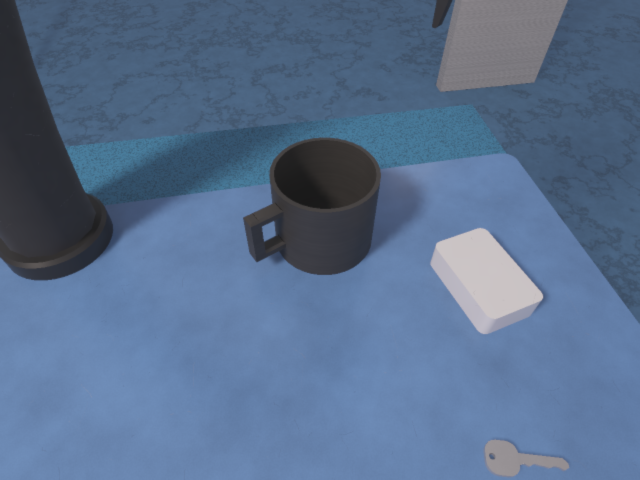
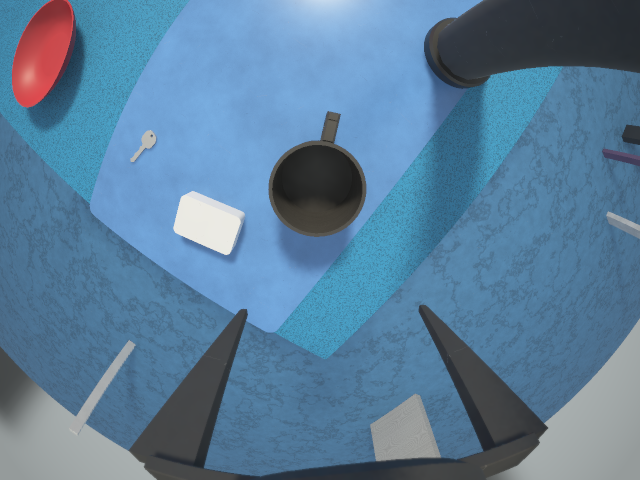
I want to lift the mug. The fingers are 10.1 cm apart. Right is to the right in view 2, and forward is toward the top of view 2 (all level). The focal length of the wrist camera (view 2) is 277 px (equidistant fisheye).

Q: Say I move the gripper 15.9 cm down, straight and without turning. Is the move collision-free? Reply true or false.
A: true

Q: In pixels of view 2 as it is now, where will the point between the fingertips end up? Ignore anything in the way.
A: (325, 225)

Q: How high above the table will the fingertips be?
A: 2.7 cm

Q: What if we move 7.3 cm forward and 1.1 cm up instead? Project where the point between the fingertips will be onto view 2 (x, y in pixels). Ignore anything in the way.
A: (340, 186)

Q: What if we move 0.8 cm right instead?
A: (348, 311)

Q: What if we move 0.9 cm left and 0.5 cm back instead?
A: (318, 319)

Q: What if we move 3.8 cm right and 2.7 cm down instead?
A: (389, 286)
